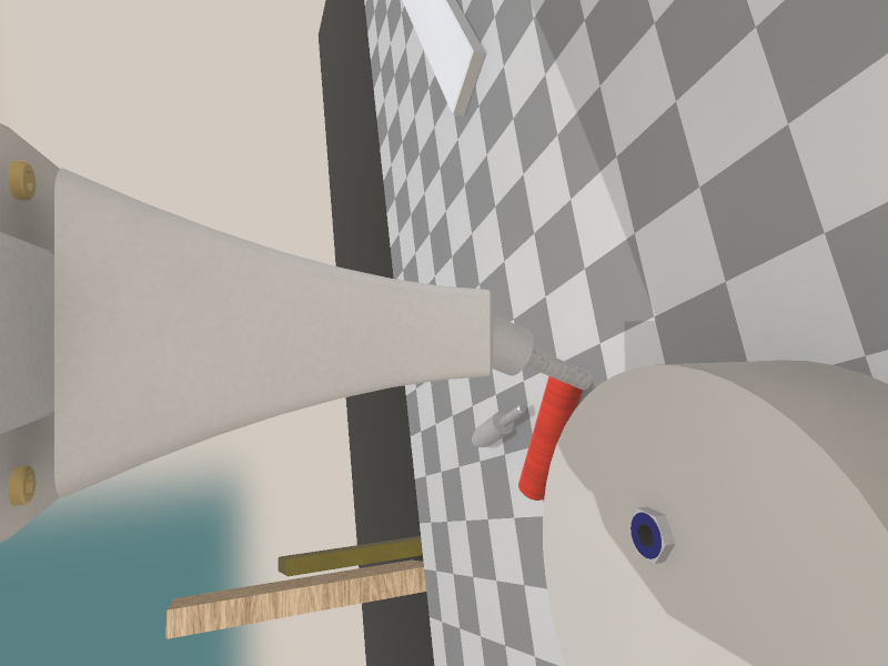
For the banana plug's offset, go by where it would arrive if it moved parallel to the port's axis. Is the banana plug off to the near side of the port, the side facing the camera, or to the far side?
far
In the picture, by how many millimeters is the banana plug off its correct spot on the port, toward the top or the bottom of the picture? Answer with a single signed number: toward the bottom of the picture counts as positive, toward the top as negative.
-31.5 mm
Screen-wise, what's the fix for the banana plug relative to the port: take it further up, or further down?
Take it further down on the screen.
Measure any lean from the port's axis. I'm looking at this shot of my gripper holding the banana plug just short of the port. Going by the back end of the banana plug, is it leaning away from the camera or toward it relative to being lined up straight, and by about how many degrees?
Toward the camera, 7°
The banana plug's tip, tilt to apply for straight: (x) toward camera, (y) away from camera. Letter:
x
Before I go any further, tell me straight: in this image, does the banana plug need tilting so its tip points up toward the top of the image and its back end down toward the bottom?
Yes
